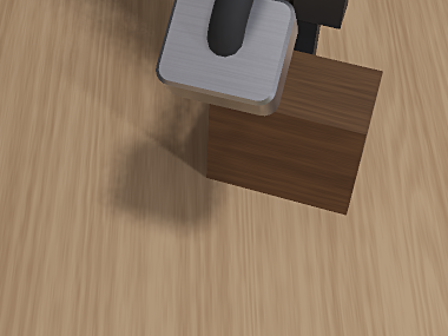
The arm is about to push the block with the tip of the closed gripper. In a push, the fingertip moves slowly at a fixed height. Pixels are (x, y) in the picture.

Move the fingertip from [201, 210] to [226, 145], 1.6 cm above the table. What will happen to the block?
It slides, and turns clockwise by about 20° (seen from above).
